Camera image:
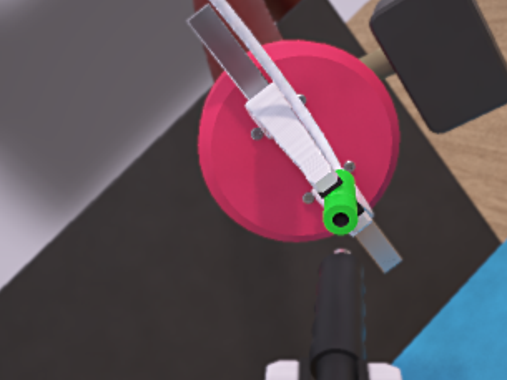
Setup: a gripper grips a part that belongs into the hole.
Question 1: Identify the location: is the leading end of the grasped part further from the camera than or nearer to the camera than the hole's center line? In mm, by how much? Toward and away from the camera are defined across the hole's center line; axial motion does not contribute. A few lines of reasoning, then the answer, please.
Tip at [342, 256], hole at [340, 219]
Gap along the axis ≈ 27.9 mm
Pushed straight in, it lands at [340, 198]
Its miss has a component of 21.6 px nearer to the camera
Scale that way ≈ 3.35 px/mm
Offset = 21.6 / 3.35 = 6.4 mm
Answer: 6.4 mm nearer
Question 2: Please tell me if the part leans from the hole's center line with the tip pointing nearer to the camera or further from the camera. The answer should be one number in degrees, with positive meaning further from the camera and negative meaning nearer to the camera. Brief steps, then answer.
Tip at [342, 256]
30 mm back along its center line: [337, 354]
If it were straight, that would be at [344, 355]
The difference has a component of 0.5 px nearer to the camera
At about 4.6 px/mm, that's 0.5 / 4.6 = 0.1 mm
Its back end leans asin(0.1 / 30) = 0° that way
Answer: 0
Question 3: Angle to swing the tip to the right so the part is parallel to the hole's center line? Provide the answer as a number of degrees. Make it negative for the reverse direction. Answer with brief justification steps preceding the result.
Tip at [342, 256]
30 mm back along its center line: [337, 354]
If it were straight, that would be at [344, 355]
The difference has a component of 7.2 px to the left
At about 6.08 px/mm, that's 7.2 / 6.08 = 1.2 mm
Its back end leans asin(1.2 / 30) = 2° that way, so its tip points to the right
Answer: -2
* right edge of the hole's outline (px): [349, 219]
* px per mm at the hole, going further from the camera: 3.3
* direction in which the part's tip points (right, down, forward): [0.07, -0.46, 0.89]
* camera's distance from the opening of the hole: 14.2 cm
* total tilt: 2 degrees
